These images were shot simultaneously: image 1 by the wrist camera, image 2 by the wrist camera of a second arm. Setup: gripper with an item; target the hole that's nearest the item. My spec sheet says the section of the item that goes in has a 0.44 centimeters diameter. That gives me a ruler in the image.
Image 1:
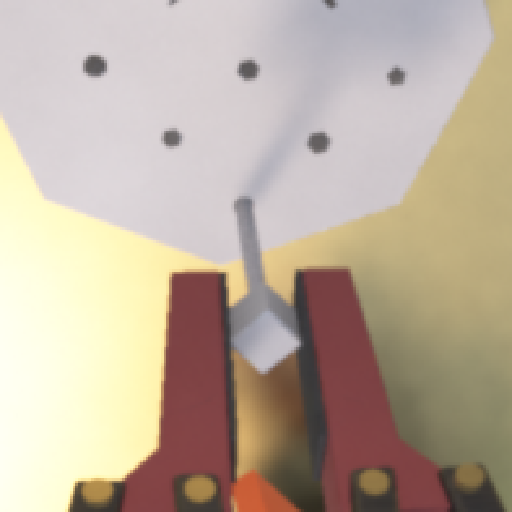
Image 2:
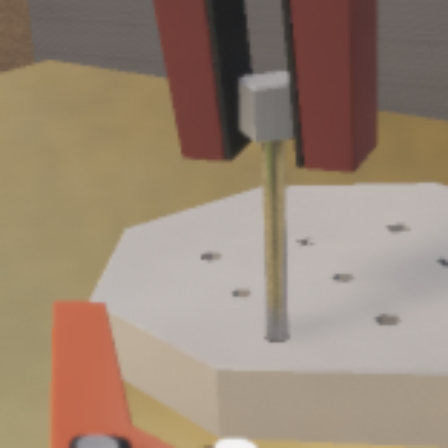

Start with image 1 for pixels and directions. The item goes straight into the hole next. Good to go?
Yes. It's lined up and straight, so push it straight in.
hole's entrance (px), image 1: [243, 206]
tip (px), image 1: [243, 206]
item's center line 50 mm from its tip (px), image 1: [264, 332]
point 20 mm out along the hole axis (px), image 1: [249, 249]
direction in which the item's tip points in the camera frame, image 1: [-0.01, -0.48, 0.88]
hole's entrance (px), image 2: [277, 337]
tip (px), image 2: [277, 336]
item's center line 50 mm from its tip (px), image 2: [272, 97]
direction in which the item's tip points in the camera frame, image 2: [0.11, 0.92, 0.38]
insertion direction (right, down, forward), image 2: [0.12, 0.92, 0.37]
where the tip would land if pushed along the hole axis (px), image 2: [277, 337]
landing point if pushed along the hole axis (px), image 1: [243, 206]
